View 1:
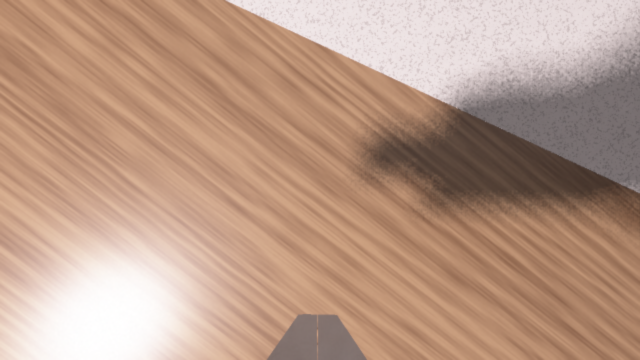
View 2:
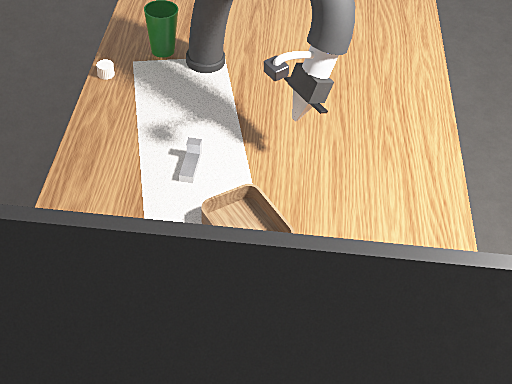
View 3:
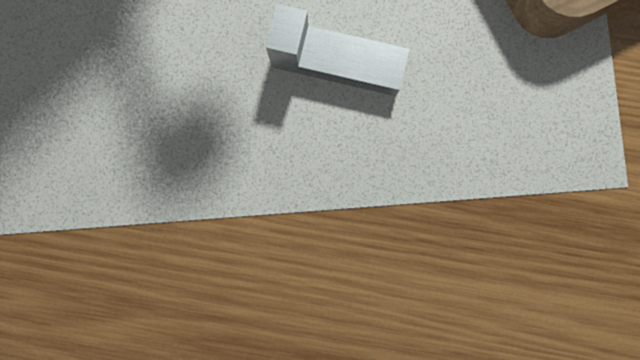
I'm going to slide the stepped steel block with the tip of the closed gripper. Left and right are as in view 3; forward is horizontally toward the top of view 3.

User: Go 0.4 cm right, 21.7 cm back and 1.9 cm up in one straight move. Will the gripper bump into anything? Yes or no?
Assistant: No
